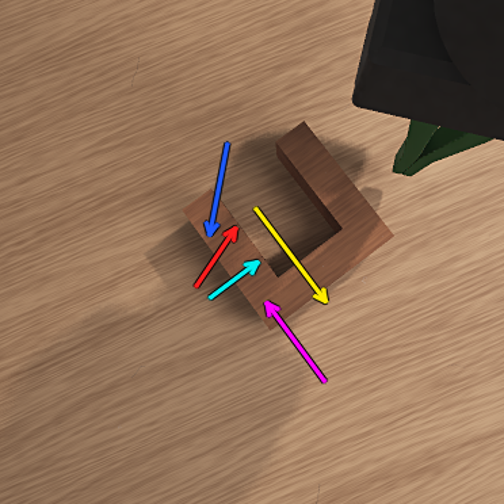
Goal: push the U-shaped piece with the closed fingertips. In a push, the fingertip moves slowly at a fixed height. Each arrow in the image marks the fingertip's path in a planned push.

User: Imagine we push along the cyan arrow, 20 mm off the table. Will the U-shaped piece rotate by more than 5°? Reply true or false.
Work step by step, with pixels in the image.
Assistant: The push goes from (210, 297) to (257, 262).
In the image, it goes mostly right.
The center of mass is at (294, 235).
The push's line passes through the center of mass.
Pushing right, through the center of mass, slides it with almost no turn.
Answer: false
